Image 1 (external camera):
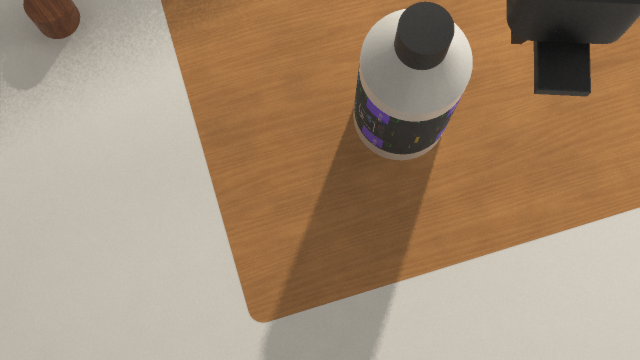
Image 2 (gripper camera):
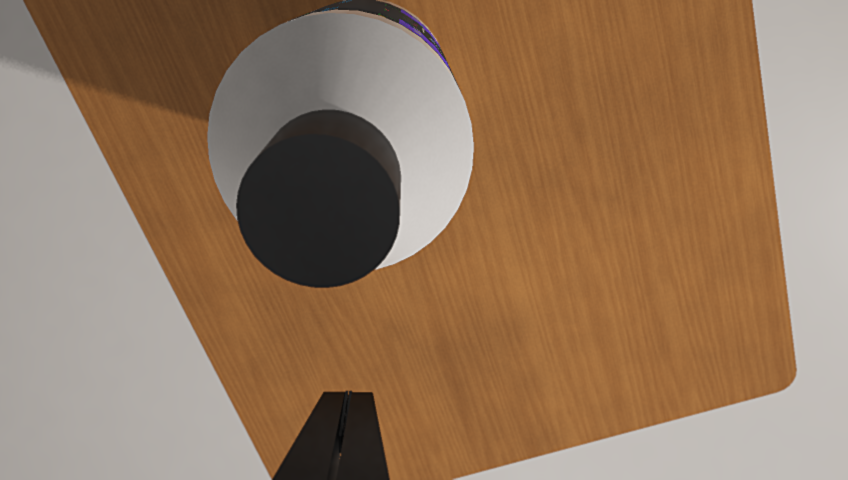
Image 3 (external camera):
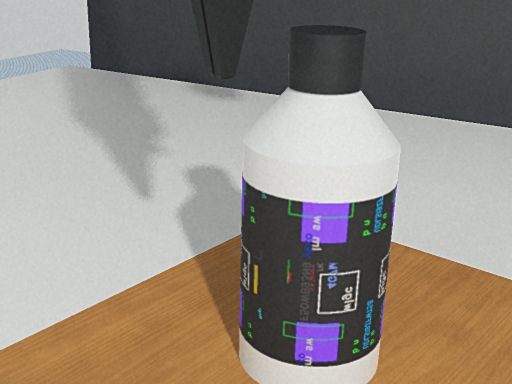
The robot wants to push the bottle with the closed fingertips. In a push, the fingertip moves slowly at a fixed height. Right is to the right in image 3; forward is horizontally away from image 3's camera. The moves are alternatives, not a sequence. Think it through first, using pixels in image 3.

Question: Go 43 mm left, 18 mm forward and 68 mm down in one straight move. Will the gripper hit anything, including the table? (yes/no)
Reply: Path of the gripper's tip: (220, 76) to (113, 235)
Height above the table: 128 mm to 60 mm
Nothing is in the way.
Answer: no

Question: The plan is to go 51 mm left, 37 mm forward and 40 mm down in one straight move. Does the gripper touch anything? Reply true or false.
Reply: Path of the gripper's tip: (220, 76) to (99, 152)
Height above the table: 128 mm to 88 mm
Nothing is in the way.
Answer: false
